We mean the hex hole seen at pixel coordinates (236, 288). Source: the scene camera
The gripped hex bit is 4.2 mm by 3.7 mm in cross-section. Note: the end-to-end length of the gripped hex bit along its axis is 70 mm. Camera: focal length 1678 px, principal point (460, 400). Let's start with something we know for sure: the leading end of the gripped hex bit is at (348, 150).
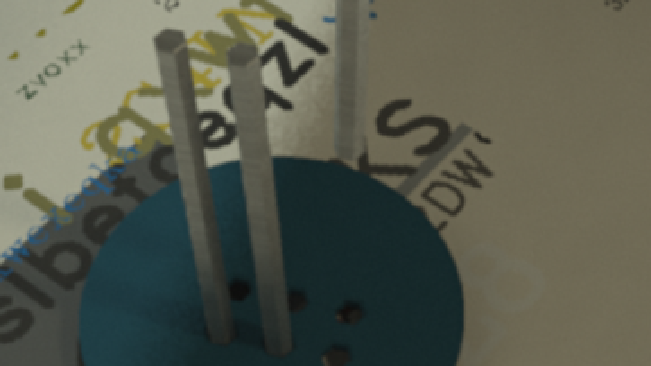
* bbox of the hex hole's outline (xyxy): [222, 276, 251, 299]
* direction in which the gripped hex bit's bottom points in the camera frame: [-0.07, 0.54, 0.84]
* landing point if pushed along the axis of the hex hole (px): (356, 308)
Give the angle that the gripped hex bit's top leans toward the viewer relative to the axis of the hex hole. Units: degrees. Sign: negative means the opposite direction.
-3
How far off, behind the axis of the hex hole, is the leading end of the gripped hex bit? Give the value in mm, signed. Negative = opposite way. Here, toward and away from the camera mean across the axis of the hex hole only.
-5.8
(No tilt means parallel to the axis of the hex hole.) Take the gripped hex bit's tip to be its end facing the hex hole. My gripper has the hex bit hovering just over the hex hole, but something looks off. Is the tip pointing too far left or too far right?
Too far left.
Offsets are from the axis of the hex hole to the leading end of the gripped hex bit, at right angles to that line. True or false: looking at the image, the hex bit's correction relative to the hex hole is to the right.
False
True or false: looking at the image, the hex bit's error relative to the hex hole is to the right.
True
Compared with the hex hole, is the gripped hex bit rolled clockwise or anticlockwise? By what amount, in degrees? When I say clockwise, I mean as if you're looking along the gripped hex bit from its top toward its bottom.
1 deg anticlockwise
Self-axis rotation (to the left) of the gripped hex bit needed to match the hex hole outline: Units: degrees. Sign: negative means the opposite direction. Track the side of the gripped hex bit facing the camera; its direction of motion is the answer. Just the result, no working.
1
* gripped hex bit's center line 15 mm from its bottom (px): (351, 71)
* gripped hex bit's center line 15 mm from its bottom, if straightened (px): (345, 76)
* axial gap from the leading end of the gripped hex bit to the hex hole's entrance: 38.7 mm
